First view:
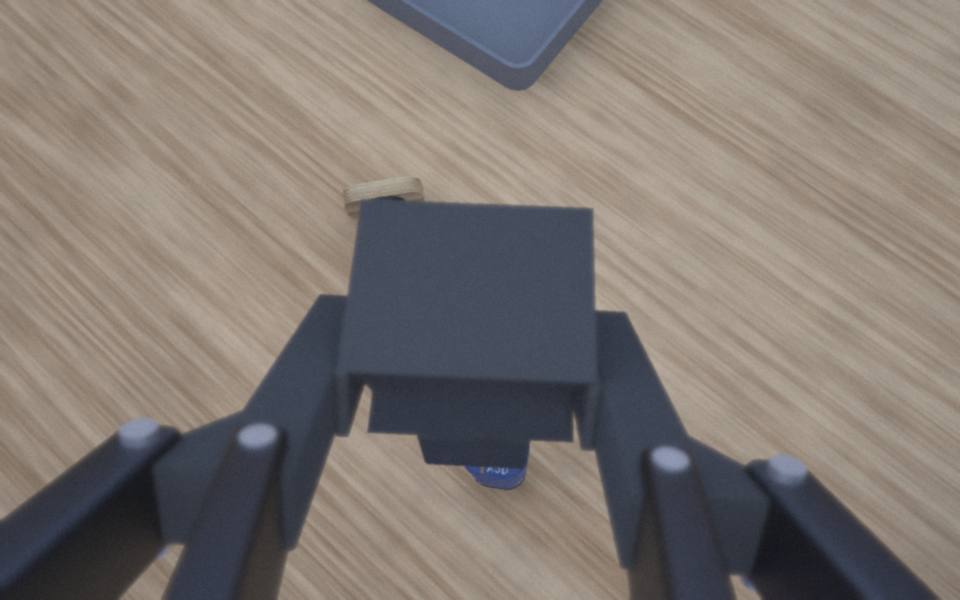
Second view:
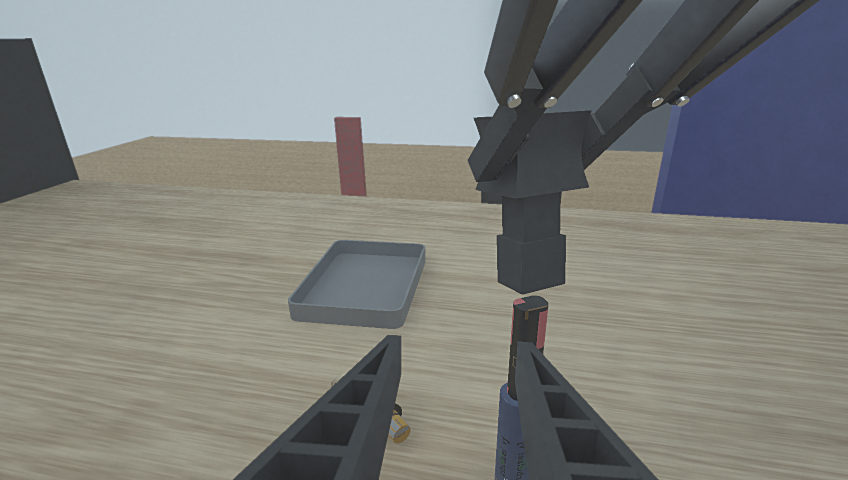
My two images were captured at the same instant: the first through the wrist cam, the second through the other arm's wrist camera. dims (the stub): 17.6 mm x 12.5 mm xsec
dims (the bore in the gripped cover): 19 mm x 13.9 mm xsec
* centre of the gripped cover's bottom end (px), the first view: (476, 426)
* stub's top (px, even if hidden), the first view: (488, 427)
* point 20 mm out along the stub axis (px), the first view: (485, 417)
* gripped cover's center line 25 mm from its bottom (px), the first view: (475, 396)
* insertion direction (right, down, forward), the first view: [0.05, 0.29, 0.95]
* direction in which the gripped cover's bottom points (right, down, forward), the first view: [0.01, 0.45, 0.90]
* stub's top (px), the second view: (530, 303)
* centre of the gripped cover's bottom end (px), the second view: (530, 282)
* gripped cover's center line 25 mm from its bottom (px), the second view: (530, 234)
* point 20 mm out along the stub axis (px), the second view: (533, 268)
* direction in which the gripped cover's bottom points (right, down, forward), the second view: [0.06, 0.97, 0.26]
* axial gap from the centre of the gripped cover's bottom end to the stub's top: 0.0135 m
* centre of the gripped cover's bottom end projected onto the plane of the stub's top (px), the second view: (528, 305)
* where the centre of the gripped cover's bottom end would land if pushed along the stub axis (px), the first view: (479, 432)
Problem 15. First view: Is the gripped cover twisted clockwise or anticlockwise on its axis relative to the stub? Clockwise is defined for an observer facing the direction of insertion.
anticlockwise
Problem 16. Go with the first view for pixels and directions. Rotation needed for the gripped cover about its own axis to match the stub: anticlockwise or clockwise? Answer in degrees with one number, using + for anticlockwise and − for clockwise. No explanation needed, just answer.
-6.2
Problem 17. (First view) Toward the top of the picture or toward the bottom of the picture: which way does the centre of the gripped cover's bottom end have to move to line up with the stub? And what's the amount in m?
0.0016 m up
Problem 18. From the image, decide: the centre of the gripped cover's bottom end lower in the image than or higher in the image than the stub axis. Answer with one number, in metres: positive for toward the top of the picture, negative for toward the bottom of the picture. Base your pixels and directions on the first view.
-0.0016
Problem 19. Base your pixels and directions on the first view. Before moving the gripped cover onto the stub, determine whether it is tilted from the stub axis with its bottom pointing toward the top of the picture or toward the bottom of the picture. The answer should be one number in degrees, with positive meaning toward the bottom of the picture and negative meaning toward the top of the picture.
9.4
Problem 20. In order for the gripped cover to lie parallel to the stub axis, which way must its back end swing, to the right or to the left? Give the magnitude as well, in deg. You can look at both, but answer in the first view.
2.3 deg left
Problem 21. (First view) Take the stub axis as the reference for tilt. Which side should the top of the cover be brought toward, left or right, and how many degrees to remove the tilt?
Left, 2.3°
